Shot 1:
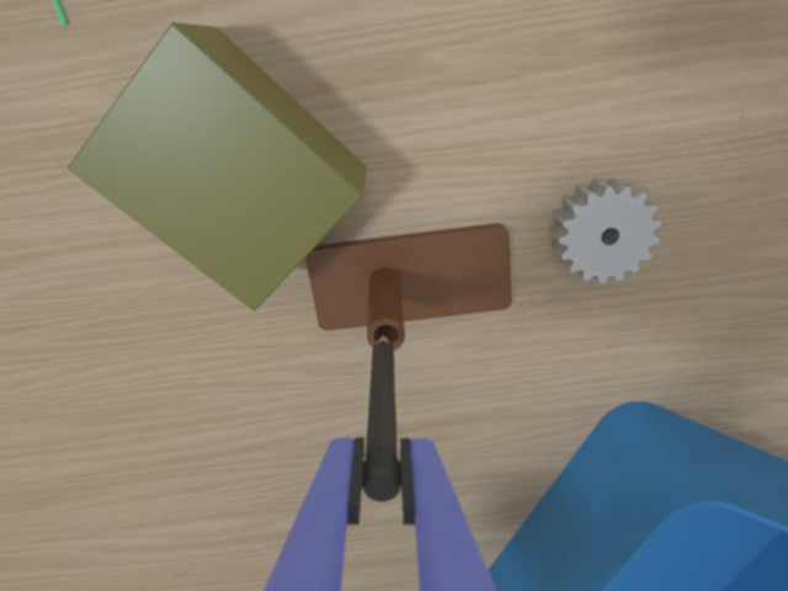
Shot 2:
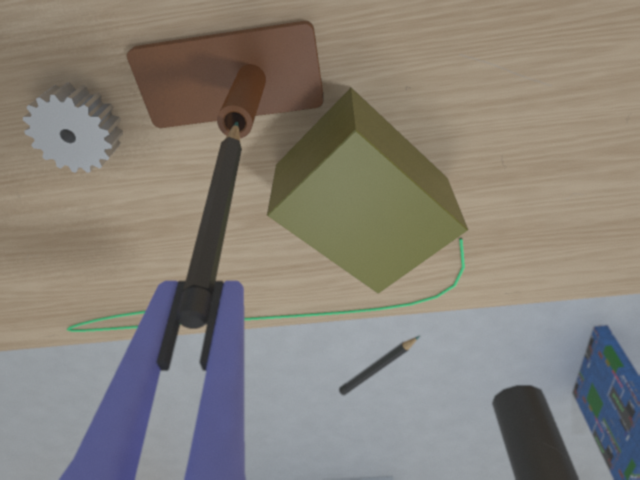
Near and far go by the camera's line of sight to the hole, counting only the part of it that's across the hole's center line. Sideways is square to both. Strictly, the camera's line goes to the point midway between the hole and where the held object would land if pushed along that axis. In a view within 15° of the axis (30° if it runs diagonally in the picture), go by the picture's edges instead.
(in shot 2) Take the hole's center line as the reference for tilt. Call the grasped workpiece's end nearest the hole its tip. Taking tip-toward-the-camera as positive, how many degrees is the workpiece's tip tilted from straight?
8 degrees

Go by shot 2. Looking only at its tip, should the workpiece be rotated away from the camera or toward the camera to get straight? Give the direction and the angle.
Away from the camera, 8°

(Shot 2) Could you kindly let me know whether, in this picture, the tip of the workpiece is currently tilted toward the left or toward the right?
The tip is tilted toward the left.

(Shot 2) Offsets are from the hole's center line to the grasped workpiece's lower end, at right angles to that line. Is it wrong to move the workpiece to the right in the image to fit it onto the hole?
Yes

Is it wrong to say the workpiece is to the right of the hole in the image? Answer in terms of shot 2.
No

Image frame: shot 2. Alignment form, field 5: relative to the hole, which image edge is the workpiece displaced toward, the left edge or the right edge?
Right edge
